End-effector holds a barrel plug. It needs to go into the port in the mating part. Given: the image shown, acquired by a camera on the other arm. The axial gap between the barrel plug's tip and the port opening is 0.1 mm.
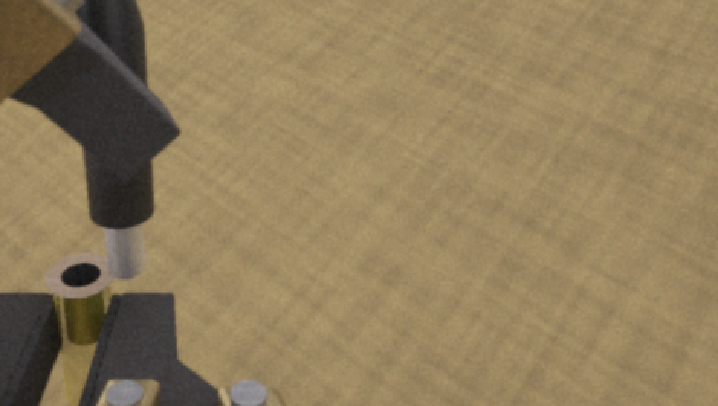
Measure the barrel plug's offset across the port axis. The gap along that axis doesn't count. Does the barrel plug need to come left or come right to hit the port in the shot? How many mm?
Left, 6.9 mm
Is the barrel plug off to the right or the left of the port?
It's off to the right.
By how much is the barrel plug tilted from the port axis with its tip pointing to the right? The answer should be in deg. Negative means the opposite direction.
0
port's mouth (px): (80, 275)
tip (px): (126, 272)
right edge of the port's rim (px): (101, 272)
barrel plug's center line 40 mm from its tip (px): (107, 22)
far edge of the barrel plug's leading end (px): (125, 264)
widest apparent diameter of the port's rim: 41 px
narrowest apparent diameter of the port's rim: 24 px
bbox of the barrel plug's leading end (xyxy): [114, 264, 139, 280]
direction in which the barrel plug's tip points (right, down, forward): [0.00, 0.93, 0.38]
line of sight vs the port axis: 54°
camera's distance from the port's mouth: 11.8 cm
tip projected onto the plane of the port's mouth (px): (126, 273)
